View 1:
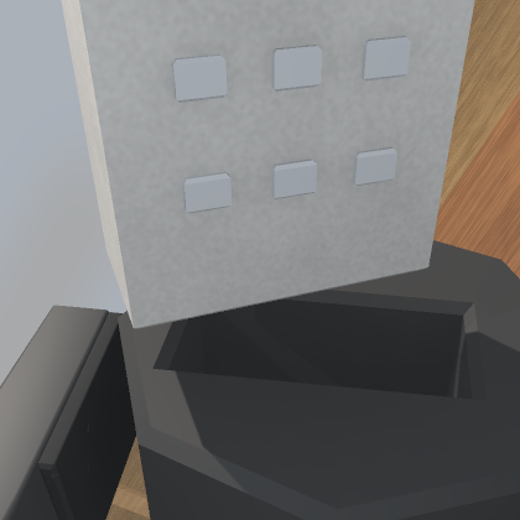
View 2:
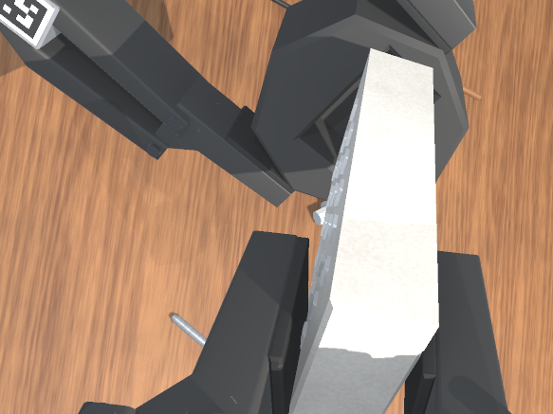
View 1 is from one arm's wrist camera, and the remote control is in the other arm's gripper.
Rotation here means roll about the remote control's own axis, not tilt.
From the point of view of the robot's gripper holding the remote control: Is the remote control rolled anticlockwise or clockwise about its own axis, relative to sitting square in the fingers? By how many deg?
Clockwise, 12°
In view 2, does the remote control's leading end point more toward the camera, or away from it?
Away
